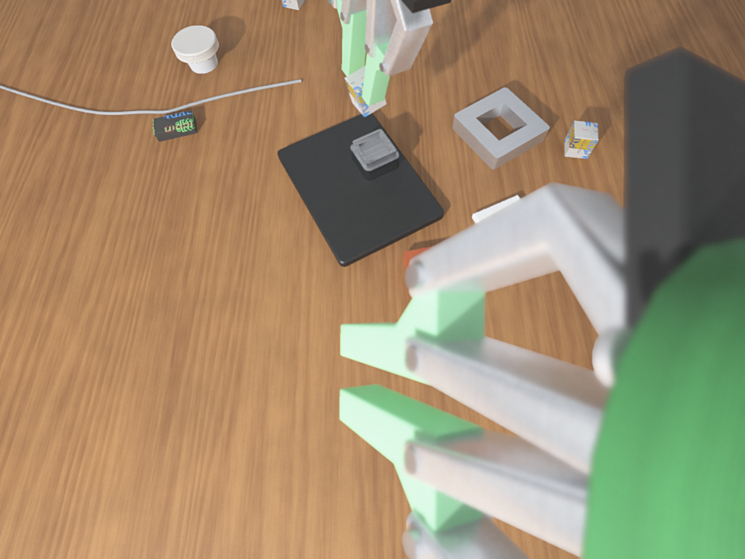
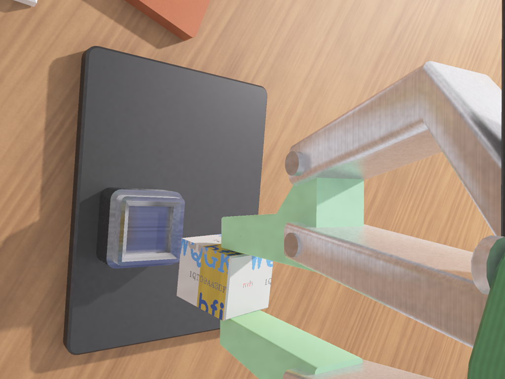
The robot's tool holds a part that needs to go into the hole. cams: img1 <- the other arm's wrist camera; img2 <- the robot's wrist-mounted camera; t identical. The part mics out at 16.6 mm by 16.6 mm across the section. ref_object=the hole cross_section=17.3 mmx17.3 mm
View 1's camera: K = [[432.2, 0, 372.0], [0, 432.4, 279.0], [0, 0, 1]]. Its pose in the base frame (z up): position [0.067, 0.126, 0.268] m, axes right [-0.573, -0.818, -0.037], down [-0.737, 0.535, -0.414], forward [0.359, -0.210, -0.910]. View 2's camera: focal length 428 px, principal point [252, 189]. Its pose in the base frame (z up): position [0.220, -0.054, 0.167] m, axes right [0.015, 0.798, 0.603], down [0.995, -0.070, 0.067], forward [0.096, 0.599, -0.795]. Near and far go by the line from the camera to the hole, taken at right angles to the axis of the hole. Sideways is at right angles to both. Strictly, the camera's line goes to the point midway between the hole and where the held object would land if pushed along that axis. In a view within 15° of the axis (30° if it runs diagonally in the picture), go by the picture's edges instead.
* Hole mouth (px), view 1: [374, 146]
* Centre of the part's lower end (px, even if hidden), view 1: [369, 103]
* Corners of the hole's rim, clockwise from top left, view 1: [358, 142], [379, 133], [390, 149], [369, 159]
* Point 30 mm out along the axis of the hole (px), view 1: [372, 114]
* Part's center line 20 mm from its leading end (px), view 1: [362, 78]
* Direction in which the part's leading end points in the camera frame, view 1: [0.20, 0.40, 0.89]
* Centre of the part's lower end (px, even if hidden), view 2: [201, 262]
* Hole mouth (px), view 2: [152, 230]
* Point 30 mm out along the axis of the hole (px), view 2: [194, 245]
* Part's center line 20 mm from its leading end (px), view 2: [249, 283]
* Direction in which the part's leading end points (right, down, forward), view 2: [-0.71, -0.15, 0.69]
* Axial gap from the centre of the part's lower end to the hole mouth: 35.1 mm
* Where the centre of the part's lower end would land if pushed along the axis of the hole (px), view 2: [151, 243]
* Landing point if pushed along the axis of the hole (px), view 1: [371, 141]
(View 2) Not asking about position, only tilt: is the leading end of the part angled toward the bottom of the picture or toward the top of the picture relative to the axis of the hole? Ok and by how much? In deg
Up, 1 degree
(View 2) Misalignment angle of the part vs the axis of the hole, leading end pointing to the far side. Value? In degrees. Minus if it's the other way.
-10
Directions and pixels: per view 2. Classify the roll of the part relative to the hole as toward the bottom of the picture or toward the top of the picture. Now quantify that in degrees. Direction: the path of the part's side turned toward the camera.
Down, 2 degrees
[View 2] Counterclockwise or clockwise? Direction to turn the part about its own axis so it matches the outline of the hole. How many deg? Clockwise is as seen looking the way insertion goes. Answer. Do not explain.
Clockwise, 2 degrees
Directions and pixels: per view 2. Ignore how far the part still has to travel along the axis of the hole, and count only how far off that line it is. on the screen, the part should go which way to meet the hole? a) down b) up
b
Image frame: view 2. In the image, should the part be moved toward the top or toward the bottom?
Top
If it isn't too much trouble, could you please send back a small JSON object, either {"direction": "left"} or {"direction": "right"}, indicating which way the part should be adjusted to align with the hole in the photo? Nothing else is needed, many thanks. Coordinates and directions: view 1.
{"direction": "right"}
